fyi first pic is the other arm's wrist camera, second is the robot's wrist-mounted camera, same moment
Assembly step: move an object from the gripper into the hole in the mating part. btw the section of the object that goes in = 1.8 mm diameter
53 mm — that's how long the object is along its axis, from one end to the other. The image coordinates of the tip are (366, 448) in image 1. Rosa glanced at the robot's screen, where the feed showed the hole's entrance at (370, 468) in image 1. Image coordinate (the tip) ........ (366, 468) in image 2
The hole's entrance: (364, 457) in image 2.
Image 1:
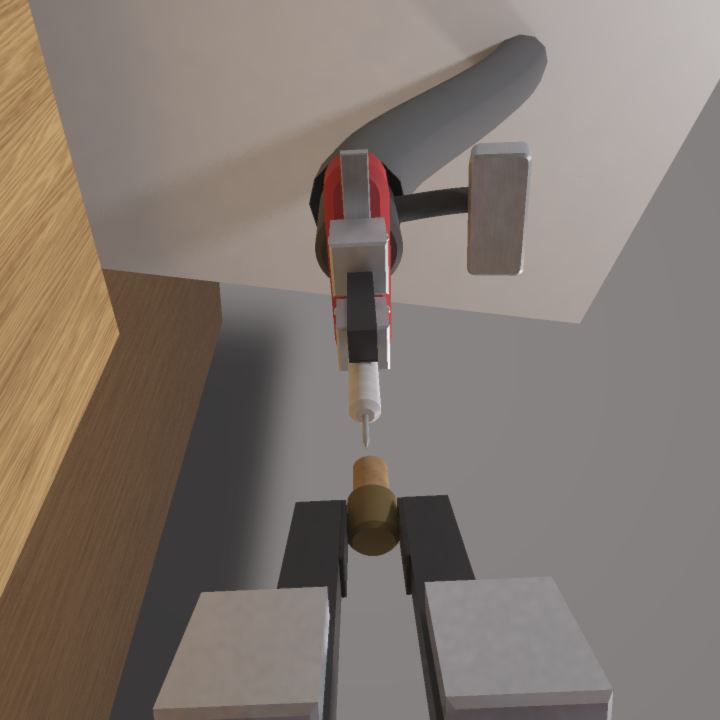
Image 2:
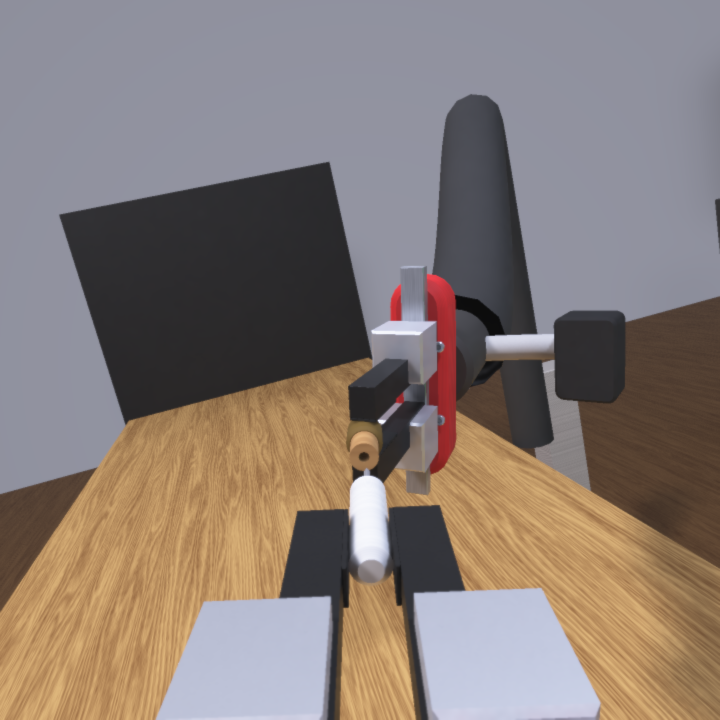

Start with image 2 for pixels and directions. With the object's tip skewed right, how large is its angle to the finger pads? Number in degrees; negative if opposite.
0.0
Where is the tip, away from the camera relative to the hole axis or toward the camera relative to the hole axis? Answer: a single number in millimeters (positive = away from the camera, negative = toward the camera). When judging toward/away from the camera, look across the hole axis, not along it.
0.7
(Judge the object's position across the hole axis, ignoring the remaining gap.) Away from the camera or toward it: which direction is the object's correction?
Toward the camera.
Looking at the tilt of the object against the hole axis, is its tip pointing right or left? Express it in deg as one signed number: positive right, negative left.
-1.4
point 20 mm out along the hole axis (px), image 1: (367, 420)
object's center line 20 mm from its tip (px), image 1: (364, 402)
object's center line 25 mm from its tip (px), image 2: (368, 508)
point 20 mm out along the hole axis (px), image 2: (363, 485)
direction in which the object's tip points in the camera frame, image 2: [0.00, -0.23, 0.97]
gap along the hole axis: 7.0 mm
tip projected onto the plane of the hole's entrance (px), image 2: (366, 459)
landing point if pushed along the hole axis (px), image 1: (367, 466)
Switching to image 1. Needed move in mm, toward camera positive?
-0.8 mm
